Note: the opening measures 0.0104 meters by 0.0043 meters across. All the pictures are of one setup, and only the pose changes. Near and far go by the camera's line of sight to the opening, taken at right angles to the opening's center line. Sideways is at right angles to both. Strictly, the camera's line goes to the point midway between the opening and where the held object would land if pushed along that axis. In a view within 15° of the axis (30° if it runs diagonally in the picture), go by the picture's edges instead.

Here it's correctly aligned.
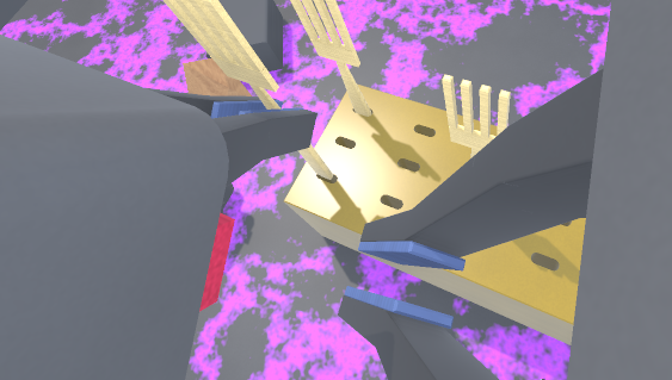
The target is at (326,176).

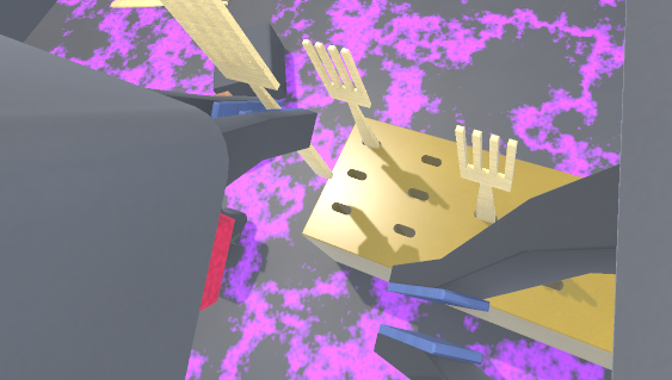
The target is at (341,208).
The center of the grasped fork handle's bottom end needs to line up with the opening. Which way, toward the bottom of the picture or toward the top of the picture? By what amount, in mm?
8.2 mm down

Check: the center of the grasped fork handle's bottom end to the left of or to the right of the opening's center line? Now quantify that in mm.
1.9 mm left

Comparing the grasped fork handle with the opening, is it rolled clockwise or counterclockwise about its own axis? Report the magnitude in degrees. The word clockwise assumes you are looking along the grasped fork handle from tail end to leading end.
1.7° counterclockwise

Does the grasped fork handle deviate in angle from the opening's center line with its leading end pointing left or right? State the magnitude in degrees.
0.0°
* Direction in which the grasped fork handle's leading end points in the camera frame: [0.16, 0.50, 0.85]

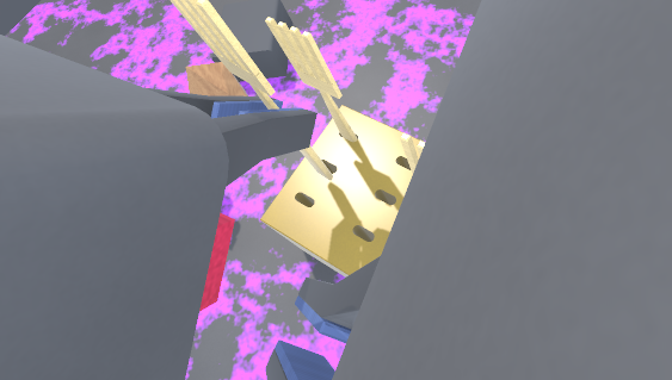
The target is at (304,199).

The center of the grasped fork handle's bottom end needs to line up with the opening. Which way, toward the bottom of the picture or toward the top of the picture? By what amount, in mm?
8.2 mm down

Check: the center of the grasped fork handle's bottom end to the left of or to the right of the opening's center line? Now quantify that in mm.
11.4 mm right

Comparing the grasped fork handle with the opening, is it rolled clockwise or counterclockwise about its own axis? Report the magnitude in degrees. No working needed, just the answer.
4.5° clockwise

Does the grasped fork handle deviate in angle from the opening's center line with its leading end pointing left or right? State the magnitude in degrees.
0.3° right
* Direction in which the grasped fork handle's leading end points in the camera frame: [0.16, 0.50, 0.85]

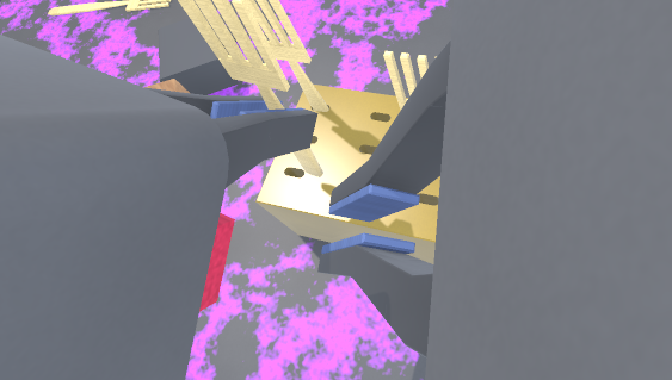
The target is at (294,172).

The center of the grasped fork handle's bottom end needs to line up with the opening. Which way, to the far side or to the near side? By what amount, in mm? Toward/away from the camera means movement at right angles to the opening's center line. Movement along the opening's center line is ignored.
12.5 mm to the far side

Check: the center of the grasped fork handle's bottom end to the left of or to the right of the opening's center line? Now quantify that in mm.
6.6 mm right

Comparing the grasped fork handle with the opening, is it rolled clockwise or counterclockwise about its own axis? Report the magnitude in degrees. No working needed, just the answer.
1.8° clockwise

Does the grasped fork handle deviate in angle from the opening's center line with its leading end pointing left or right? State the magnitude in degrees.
3.4° left
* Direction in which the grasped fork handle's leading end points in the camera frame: [0.06, 0.49, 0.87]

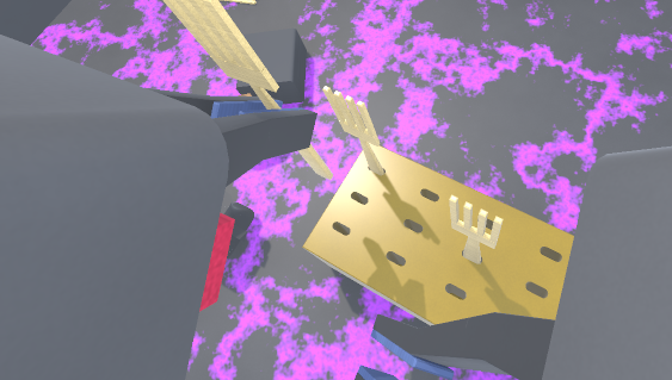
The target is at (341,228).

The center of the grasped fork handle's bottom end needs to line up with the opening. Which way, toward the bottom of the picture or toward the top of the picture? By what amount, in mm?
12.6 mm down

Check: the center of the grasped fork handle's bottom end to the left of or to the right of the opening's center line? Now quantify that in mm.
2.5 mm right

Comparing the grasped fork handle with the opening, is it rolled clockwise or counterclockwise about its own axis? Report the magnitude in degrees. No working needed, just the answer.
4.8° counterclockwise

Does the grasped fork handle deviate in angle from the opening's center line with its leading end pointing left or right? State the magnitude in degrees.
2.2° right
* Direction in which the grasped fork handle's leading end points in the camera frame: [0.16, 0.50, 0.85]

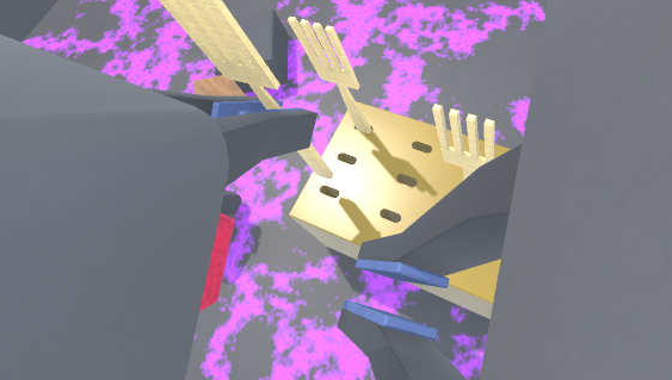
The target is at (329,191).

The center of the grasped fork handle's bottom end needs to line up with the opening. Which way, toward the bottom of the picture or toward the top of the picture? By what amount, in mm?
1.5 mm down

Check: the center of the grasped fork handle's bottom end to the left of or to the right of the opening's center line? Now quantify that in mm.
3.1 mm right

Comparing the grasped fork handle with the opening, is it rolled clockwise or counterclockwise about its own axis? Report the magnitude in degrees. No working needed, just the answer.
5.3° counterclockwise

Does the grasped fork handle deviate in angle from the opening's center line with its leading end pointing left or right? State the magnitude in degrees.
0.8° left
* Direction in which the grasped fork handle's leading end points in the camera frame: [0.16, 0.50, 0.85]

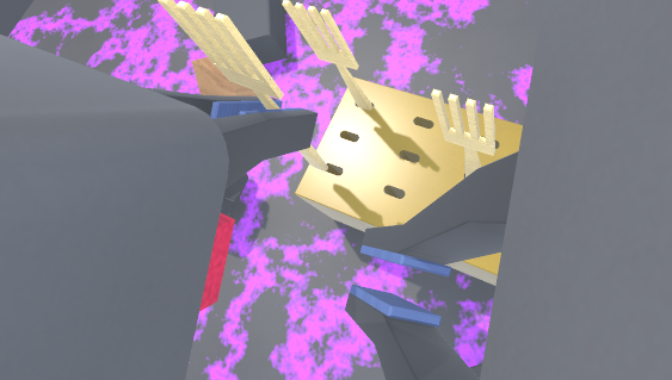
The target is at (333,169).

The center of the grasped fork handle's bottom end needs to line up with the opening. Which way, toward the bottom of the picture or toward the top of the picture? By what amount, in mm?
3.3 mm up

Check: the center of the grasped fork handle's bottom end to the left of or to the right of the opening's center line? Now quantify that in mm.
1.3 mm left

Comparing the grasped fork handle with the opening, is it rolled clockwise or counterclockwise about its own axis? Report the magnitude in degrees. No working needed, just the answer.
0.6° clockwise

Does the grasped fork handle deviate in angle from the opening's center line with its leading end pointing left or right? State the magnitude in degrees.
5.4° left
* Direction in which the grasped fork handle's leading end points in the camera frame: [0.10, 0.43, 0.90]

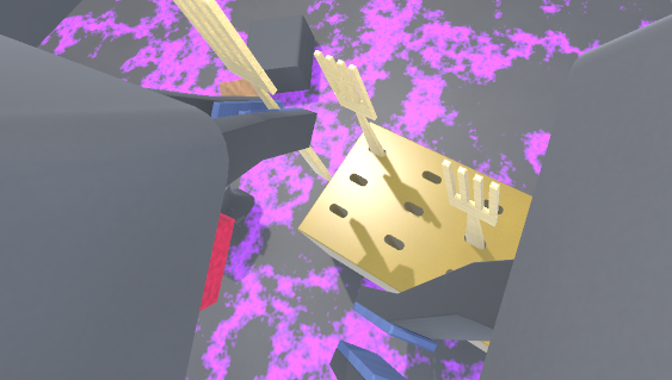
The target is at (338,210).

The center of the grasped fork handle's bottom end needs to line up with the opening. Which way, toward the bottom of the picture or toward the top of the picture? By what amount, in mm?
6.5 mm down

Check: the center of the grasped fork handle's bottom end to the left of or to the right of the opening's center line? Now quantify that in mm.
1.4 mm right

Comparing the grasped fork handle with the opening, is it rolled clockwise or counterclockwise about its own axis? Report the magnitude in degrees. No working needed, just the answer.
2.5° clockwise

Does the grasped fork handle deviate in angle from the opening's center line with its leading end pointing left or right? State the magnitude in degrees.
0.4° left
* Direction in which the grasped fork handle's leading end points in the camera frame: [0.15, 0.51, 0.85]
